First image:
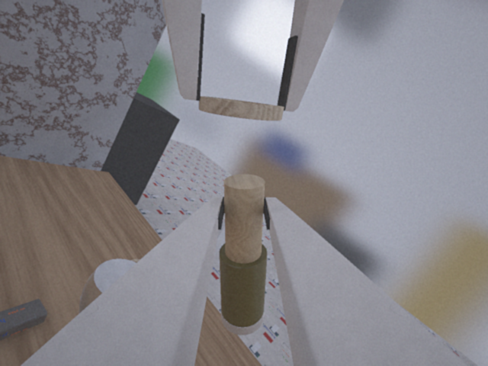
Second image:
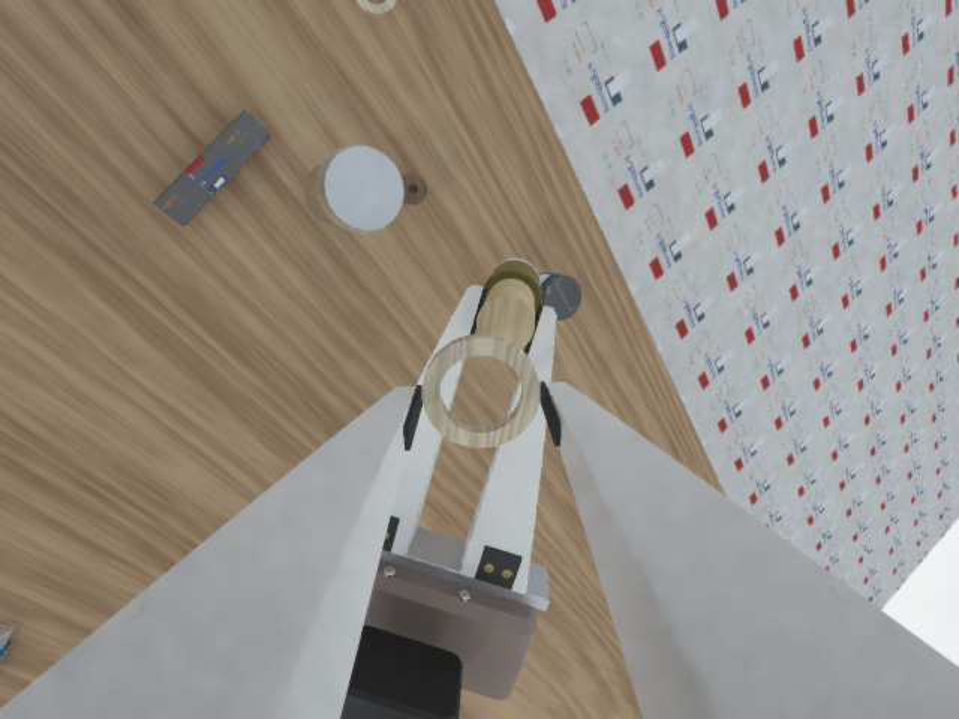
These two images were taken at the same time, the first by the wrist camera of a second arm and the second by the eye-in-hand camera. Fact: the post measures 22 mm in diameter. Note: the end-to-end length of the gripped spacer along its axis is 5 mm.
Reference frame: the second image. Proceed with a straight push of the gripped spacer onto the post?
No. Tilt the gripped spacer's rear end 6.4° left, pivoting on its leading end. Shift the gripped spacer 3 mm right and 13 mm towards the camera. Then slide it straight on.
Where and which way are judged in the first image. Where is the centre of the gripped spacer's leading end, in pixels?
[240, 114]
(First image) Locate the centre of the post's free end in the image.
[244, 181]
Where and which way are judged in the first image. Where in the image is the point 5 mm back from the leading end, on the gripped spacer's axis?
[241, 102]
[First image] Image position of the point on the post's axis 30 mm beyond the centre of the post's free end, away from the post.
[245, 123]
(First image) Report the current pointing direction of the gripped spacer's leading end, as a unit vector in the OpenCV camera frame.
[-0.12, 0.93, 0.35]
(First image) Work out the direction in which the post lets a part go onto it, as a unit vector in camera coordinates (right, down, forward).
[-0.01, 0.93, 0.38]
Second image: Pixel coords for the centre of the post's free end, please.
[505, 325]
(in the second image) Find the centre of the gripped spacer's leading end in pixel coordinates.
[480, 388]
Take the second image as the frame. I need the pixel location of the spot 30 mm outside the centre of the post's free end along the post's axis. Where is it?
[500, 347]
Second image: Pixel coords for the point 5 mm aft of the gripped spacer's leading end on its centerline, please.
[481, 394]
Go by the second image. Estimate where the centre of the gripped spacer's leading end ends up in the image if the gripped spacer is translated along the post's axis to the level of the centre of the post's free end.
[490, 354]
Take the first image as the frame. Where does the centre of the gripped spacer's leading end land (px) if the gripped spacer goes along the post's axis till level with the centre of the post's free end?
[239, 190]
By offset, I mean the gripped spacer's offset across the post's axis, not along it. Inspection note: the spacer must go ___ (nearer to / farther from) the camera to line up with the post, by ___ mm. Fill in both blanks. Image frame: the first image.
Farther from, 13 mm
